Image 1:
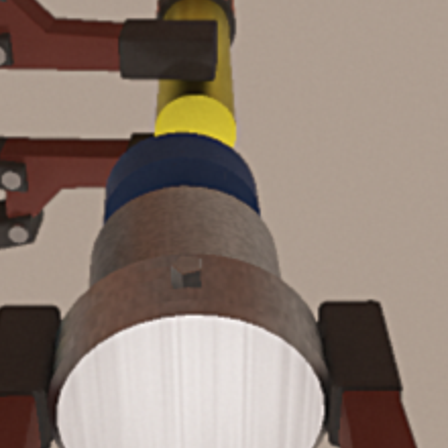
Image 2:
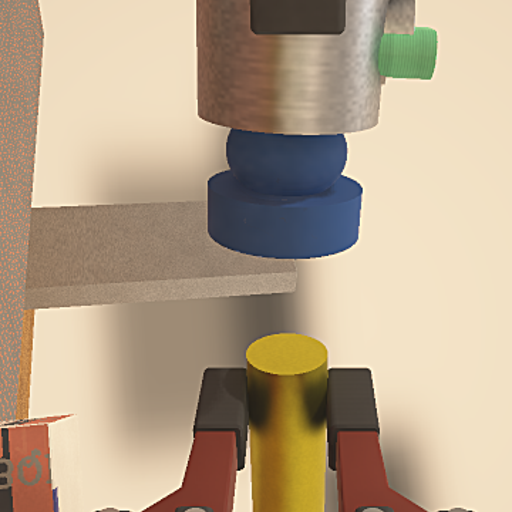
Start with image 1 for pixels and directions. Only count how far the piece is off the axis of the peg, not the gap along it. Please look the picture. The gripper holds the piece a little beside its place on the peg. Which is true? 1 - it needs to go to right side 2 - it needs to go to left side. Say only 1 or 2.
1

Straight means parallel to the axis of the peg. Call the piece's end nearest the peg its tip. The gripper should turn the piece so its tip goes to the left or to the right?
So the tip goes to the right.

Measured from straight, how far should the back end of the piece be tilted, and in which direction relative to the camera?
3°, toward the camera
